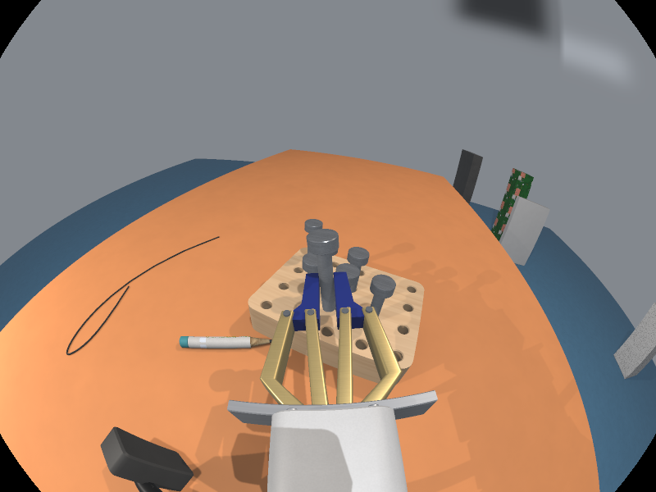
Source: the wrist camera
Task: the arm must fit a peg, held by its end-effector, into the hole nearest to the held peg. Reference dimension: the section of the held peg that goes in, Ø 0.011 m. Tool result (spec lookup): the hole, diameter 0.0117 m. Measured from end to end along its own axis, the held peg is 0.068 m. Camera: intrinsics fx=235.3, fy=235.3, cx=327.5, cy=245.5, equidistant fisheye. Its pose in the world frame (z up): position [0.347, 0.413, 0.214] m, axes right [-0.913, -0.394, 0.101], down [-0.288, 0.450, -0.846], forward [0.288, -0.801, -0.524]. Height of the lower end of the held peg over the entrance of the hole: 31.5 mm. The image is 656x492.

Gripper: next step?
Tilt the peg's upper end 10° right and 3° toward the camera, pivoting on its tip. Shift the peg 2 mm right and 1 mm away from the camera. Then push it straight in.
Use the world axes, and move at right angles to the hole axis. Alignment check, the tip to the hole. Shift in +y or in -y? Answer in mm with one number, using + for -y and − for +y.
1
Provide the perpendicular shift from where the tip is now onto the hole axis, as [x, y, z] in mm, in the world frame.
[-1.5, -1.4, 0.0]
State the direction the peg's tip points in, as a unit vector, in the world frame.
[-0.19, 0.00, -0.98]
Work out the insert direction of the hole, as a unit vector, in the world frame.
[0.00, 0.00, -1.00]
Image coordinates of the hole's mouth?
(327, 330)
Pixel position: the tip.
(329, 308)
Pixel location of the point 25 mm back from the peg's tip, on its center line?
(326, 285)
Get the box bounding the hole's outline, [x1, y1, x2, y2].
[321, 326, 333, 335]
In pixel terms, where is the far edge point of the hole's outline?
(328, 326)
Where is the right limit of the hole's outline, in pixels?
(333, 331)
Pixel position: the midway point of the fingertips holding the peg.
(326, 278)
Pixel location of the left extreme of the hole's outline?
(321, 329)
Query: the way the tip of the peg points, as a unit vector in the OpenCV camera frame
[0.07, 0.89, 0.46]
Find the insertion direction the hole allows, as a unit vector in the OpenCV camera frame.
[-0.10, 0.85, 0.52]
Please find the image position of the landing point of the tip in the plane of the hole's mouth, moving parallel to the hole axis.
(325, 331)
